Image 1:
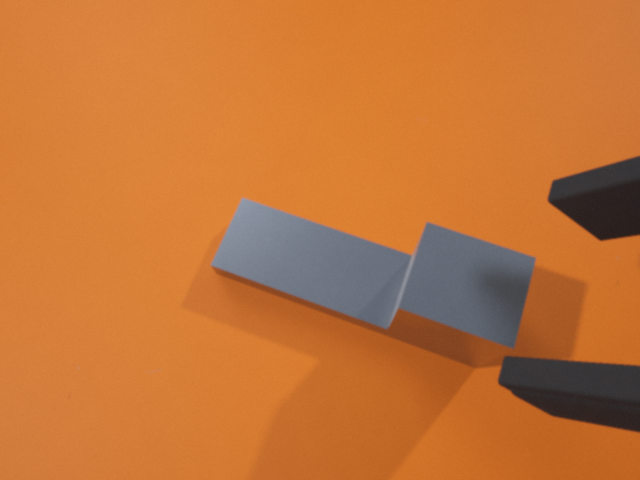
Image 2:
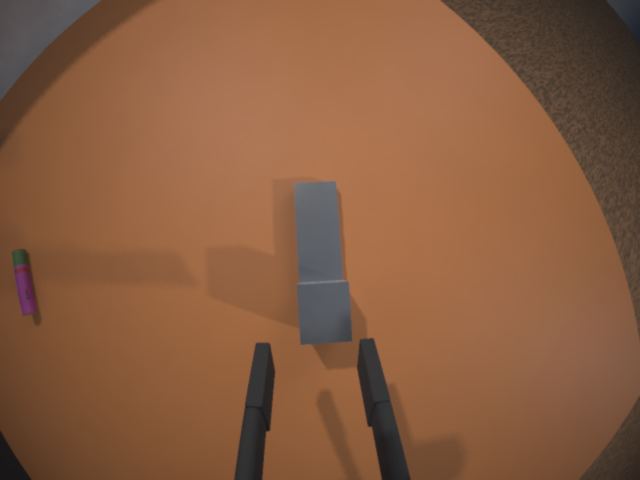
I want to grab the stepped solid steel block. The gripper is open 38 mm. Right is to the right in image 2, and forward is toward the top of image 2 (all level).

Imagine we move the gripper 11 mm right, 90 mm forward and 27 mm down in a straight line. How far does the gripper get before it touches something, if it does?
All the way
